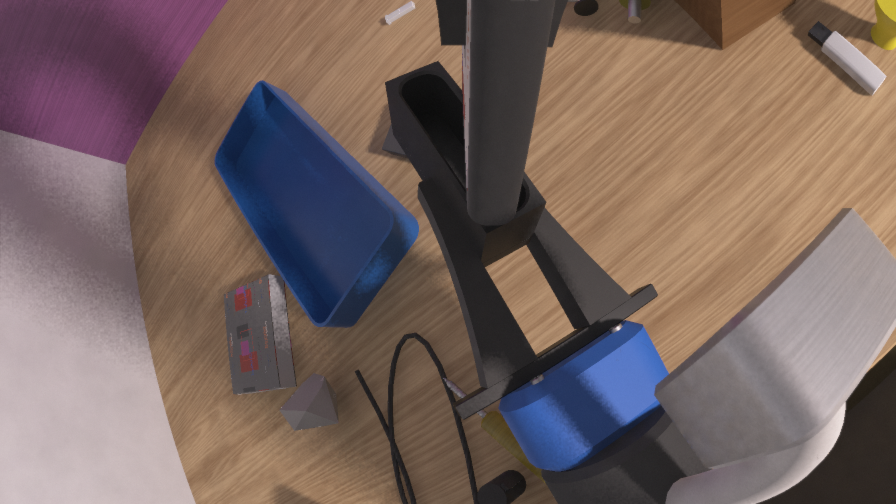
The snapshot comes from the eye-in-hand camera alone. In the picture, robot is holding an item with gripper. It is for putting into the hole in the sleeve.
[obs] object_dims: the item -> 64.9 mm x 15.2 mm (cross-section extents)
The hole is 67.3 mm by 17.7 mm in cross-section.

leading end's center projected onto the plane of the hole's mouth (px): [486, 146]
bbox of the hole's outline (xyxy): [401, 73, 524, 213]
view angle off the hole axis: 36°
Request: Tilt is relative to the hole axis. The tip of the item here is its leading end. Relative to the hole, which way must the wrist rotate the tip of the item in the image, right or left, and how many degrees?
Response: Left, 2 degrees
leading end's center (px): [486, 142]
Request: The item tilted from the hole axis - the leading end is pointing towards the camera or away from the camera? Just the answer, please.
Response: towards
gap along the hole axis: 3 mm
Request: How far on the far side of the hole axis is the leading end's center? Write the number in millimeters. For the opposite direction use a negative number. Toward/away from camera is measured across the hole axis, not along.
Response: -4
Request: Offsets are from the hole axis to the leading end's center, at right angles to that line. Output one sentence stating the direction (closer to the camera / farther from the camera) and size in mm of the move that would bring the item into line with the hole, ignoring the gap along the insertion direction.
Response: Move it 4 mm farther from the camera.
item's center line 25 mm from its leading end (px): [490, 89]
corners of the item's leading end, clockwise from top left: [461, 78], [501, 78], [517, 225], [467, 226]
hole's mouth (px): [459, 135]
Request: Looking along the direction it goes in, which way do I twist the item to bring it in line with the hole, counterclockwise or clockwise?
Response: Twist it 29° counterclockwise.
